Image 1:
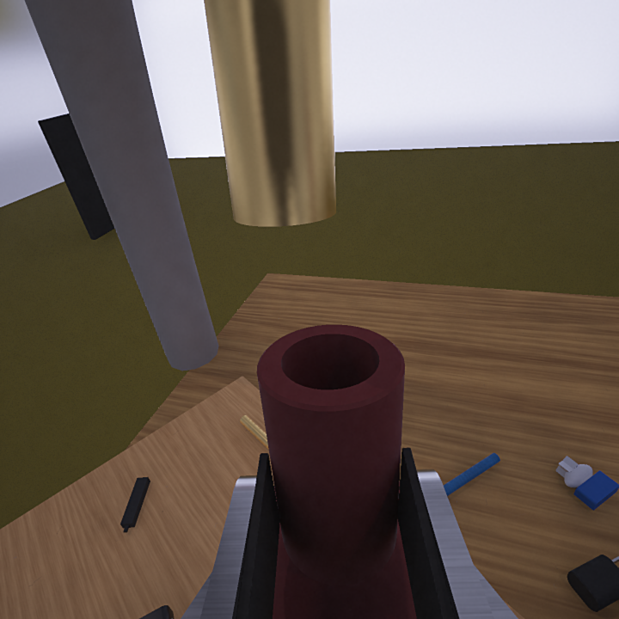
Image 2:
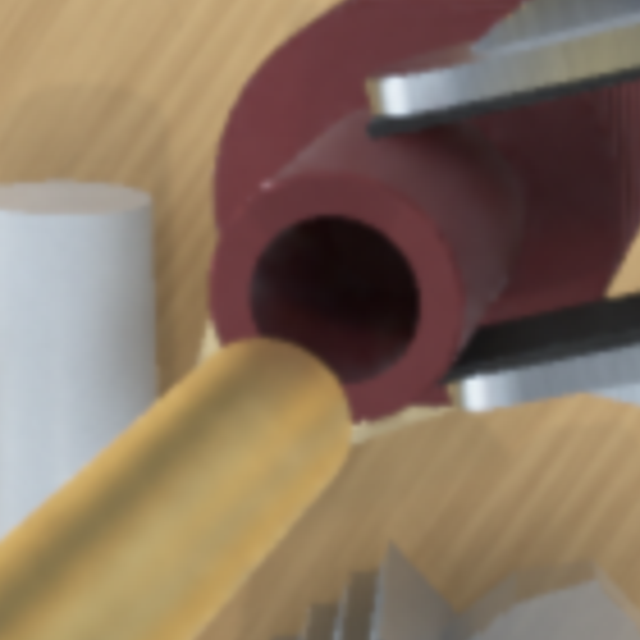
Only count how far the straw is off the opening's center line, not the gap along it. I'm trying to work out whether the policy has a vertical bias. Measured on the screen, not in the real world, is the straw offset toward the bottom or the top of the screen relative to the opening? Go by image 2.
Bottom
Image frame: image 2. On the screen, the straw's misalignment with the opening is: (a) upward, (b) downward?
(b) downward
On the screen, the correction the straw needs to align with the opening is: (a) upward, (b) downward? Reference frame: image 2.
(a) upward
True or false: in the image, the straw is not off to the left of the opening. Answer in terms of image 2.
False
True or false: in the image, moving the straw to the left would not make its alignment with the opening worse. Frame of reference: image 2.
False
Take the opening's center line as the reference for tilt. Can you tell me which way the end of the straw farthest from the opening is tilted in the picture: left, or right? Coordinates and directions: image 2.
Left
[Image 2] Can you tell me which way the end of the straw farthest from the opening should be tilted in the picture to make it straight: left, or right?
Right
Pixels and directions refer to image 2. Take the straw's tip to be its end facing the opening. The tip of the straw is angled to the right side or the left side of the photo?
It is angled to the right side.
